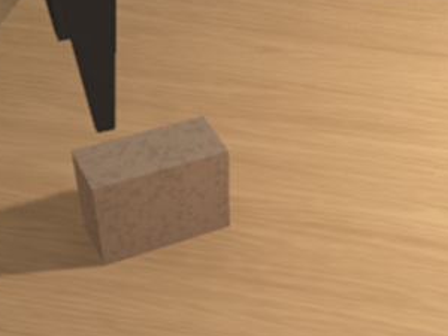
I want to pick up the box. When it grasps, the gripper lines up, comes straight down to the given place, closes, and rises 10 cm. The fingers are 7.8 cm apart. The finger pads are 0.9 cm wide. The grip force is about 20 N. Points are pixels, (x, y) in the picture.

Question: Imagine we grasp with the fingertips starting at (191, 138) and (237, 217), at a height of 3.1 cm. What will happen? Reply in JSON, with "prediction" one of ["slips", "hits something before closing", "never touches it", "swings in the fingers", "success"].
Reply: {"prediction": "success"}
